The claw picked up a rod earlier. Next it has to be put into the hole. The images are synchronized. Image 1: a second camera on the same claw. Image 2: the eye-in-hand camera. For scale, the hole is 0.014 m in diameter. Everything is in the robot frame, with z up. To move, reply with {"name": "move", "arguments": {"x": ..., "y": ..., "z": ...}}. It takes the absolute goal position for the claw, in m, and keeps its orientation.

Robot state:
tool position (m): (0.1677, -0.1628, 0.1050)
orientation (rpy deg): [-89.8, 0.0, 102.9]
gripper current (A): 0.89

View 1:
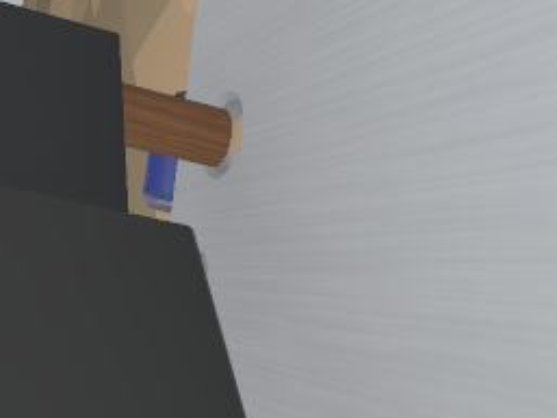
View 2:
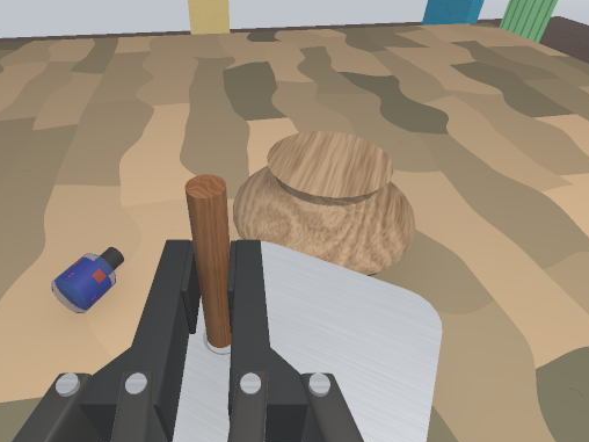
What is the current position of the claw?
(0.1677, -0.1628, 0.1050)
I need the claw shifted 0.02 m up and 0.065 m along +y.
{"name": "move", "arguments": {"x": 0.1677, "y": -0.0978, "z": 0.1250}}
